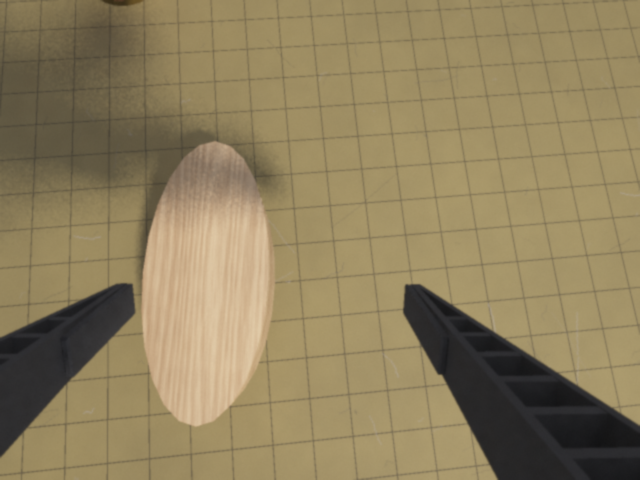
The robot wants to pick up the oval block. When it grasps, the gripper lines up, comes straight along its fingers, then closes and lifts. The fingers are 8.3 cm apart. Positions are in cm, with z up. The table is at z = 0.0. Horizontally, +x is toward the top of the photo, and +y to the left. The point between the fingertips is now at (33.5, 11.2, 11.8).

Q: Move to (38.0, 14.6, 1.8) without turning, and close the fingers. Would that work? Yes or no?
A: Yes

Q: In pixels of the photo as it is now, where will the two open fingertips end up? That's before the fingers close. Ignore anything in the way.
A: (152, 227) and (299, 228)
